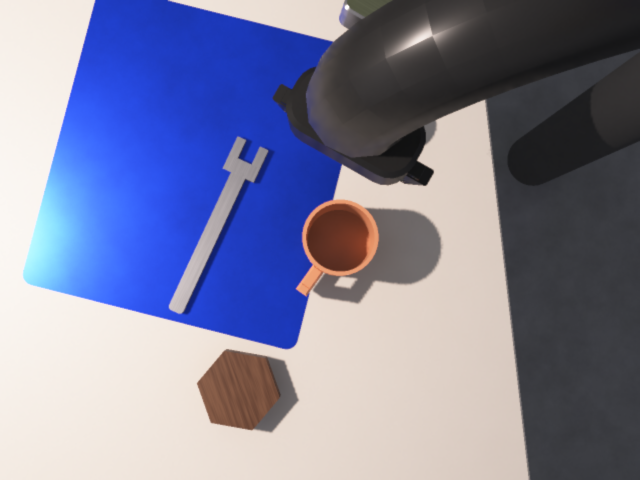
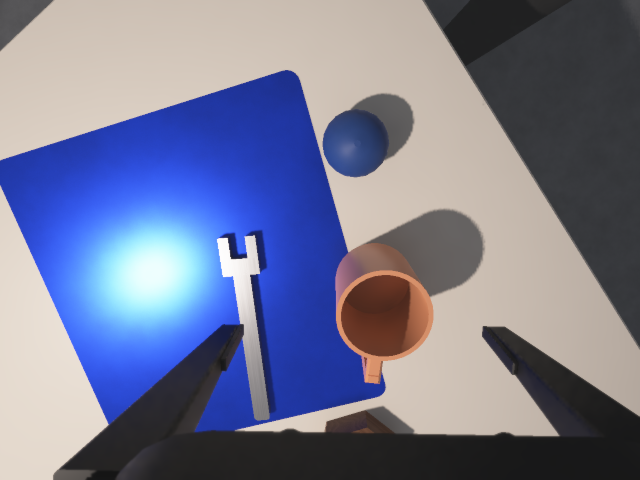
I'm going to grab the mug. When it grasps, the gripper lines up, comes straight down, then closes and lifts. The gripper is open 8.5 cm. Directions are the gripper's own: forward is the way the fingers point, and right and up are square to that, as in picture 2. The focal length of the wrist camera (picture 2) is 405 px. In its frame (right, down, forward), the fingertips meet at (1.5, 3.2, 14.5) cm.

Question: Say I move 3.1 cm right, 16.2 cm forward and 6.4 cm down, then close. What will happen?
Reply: It's held firmly, and lifts cleanly.

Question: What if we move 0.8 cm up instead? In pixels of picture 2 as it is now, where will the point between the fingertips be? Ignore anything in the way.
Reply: (362, 309)

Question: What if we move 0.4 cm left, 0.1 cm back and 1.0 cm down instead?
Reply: (350, 355)
